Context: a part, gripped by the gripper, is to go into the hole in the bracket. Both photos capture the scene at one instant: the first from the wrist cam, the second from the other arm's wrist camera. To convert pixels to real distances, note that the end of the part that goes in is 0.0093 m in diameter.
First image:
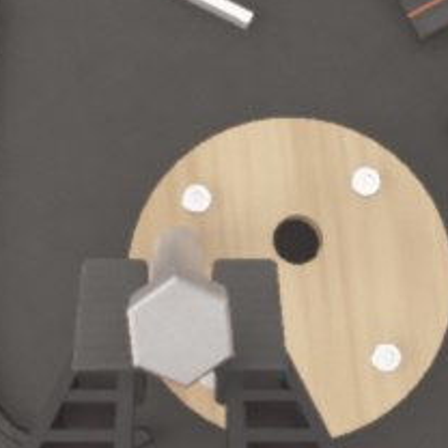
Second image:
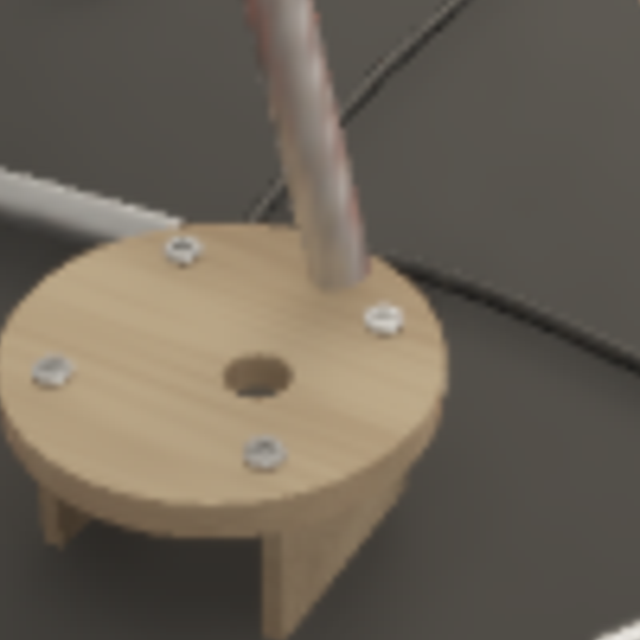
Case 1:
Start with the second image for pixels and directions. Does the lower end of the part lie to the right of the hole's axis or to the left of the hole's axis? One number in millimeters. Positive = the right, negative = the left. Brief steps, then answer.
Tip at [340, 274], hole at [257, 375]
Gap along the axis ≈ 2.6 mm
Pushed straight in, it lands at [340, 289]
Its miss has a component of 83.5 px to the right
Scale that way ≈ 7.01 px/mm
Offset = 83.5 / 7.01 = 11.9 mm
Answer: 11.9

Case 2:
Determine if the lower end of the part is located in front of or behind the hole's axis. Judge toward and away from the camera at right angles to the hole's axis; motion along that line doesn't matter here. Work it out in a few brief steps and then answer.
Tip at [340, 274], hole at [257, 375]
Gap along the axis ≈ 2.6 mm
Pushed straight in, it lands at [340, 289]
Its miss has a component of 86.1 px away from the viewer
Scale that way ≈ 4.31 px/mm
Offset = 86.1 / 4.31 = 20.0 mm
Answer: Behind

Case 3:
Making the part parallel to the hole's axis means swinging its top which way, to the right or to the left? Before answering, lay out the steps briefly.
Tip at [340, 274]
30 mm back along its center line: [296, 85]
If it were straight, that would be at [342, 95]
The difference has a component of 45.7 px to the left
At about 7.32 px/mm, that's 45.7 / 7.32 = 6.2 mm
Its top leans asin(6.2 / 30) = 12° that way, so its tip points to the right
Answer: Right

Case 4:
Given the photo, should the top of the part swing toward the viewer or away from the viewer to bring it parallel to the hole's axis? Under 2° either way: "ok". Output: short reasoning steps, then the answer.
If it were straight, the part would be seen about 54° from end-on
It's seen about 63° from end-on
Its top leans 63 - 54 = 9° away from the viewer, so its tip points toward the viewer
Answer: Toward
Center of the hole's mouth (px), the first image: [297, 239]
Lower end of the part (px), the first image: [178, 249]
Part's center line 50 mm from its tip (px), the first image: [179, 295]
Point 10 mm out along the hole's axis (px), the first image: [303, 232]
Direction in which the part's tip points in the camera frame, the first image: [-0.02, -0.18, 0.98]
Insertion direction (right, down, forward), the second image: [0.00, 0.77, 0.64]
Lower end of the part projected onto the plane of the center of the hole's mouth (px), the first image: [178, 251]
